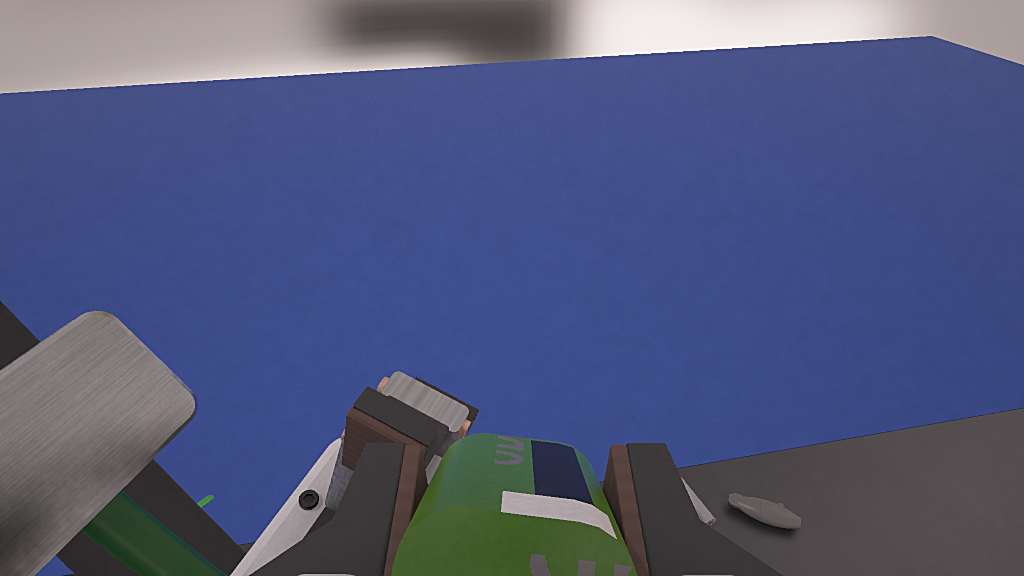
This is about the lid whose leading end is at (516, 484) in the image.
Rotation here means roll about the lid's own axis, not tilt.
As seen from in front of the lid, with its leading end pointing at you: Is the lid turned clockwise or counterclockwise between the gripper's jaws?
Counterclockwise
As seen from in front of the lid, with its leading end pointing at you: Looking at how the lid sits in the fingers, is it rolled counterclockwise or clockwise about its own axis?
Counterclockwise
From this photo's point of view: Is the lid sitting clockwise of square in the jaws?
Yes
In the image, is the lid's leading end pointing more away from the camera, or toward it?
Away
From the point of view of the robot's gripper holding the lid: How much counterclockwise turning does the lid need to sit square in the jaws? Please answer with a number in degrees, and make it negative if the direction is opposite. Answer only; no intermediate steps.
7
